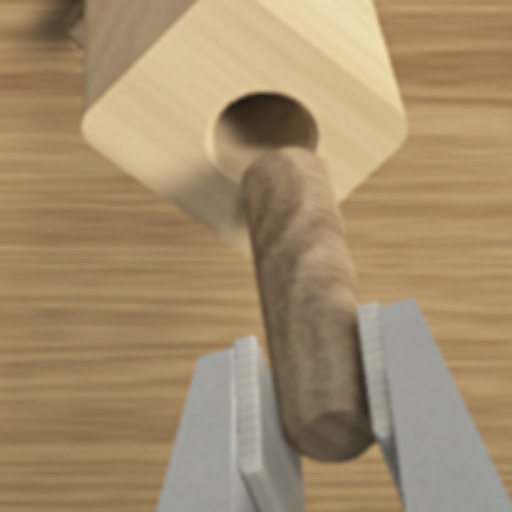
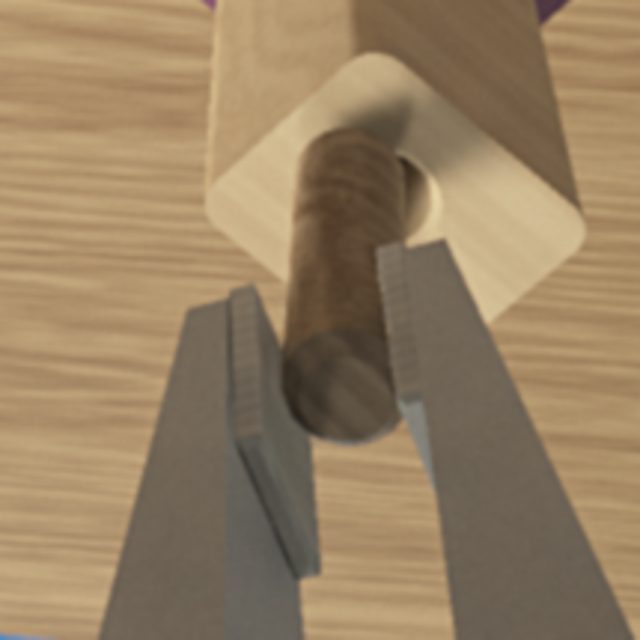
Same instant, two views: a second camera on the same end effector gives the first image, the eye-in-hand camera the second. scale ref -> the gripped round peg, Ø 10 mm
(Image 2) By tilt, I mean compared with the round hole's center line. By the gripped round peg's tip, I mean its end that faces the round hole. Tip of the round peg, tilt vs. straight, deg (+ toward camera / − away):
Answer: -7°

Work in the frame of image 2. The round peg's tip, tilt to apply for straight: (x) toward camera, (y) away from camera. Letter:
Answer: x

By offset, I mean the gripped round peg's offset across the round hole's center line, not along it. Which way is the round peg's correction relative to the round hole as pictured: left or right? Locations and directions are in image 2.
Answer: Right

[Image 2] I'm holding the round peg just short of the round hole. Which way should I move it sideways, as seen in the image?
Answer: Right.

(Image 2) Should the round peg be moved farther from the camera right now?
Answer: Yes

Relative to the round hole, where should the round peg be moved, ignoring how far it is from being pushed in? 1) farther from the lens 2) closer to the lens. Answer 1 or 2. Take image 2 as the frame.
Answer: 1

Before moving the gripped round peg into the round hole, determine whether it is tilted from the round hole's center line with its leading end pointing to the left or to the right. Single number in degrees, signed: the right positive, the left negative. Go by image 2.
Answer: +2

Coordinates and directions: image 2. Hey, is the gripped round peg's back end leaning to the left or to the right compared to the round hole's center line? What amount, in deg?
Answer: Left, 2 deg
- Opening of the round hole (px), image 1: (262, 138)
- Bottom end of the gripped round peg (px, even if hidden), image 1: (284, 173)
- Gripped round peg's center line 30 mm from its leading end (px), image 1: (330, 405)
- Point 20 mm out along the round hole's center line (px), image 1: (280, 263)
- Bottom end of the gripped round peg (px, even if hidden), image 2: (349, 169)
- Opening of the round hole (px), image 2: (374, 204)
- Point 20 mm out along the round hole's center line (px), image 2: (385, 358)
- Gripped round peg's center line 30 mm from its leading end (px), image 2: (346, 371)
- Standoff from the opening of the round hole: 1 mm
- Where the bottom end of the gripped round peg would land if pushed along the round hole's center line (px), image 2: (349, 165)
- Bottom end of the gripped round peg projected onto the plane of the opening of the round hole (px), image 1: (283, 170)
